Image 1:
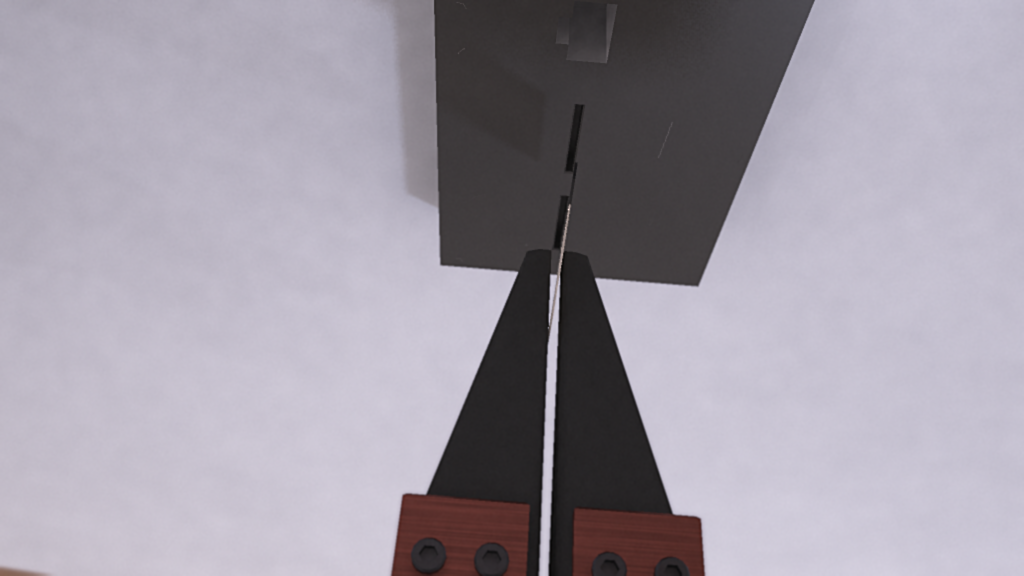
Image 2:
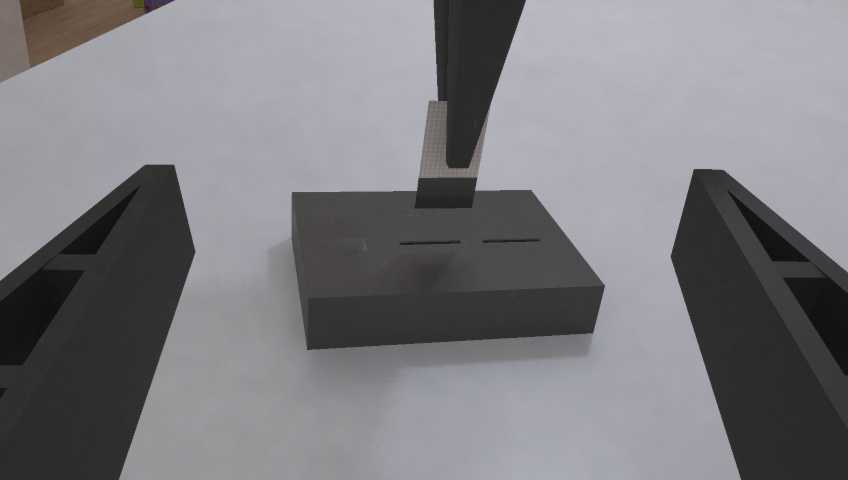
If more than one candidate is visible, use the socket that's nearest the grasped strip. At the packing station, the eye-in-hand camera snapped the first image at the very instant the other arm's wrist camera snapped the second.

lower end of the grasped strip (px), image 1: (571, 193)
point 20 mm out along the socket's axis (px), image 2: (437, 179)
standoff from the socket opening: 11.2 mm
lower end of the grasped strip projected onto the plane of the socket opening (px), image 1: (572, 150)
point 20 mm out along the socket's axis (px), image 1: (571, 220)
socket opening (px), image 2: (430, 242)
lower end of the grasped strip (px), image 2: (443, 207)
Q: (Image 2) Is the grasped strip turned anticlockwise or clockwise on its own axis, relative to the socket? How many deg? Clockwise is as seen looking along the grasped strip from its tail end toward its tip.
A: 0°
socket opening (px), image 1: (573, 140)
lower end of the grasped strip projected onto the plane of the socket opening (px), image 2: (439, 242)
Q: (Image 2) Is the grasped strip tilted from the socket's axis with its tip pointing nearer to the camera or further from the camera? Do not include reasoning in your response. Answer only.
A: further
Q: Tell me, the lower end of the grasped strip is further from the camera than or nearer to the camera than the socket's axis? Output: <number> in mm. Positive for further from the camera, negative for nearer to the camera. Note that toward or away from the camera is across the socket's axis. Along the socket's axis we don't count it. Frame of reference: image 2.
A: 0.8
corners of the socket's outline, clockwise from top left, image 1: (575, 105), (583, 105), (572, 172), (565, 172)
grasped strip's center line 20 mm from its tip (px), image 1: (557, 279)
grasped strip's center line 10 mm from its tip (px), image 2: (448, 177)
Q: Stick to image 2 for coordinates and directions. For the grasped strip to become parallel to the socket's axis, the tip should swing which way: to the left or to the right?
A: right
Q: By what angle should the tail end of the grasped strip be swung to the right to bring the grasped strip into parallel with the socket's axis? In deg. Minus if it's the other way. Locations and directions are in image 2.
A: -2
